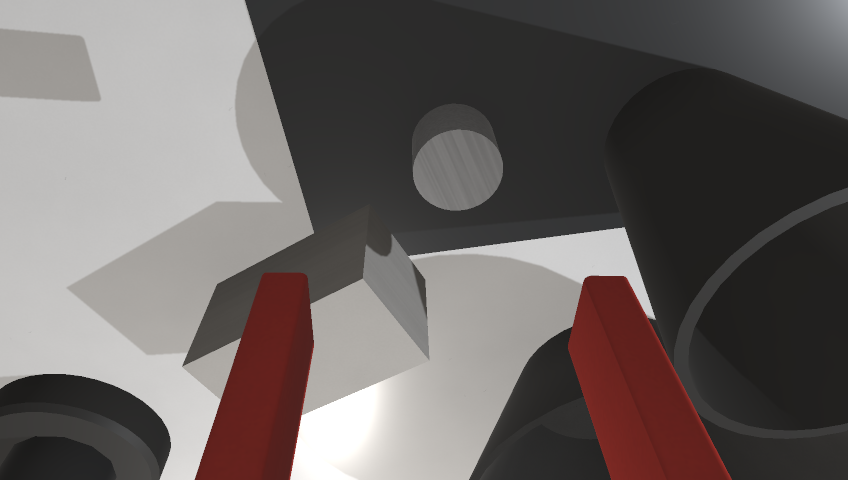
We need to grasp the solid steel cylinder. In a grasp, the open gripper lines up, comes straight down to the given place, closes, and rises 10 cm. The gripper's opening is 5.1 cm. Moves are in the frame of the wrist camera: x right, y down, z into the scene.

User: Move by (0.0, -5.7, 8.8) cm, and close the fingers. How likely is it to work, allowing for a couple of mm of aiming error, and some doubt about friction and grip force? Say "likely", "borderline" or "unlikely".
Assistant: borderline

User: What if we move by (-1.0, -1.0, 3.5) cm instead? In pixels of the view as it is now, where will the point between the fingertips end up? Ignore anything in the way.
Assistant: (401, 256)

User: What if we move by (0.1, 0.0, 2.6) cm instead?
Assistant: (445, 299)
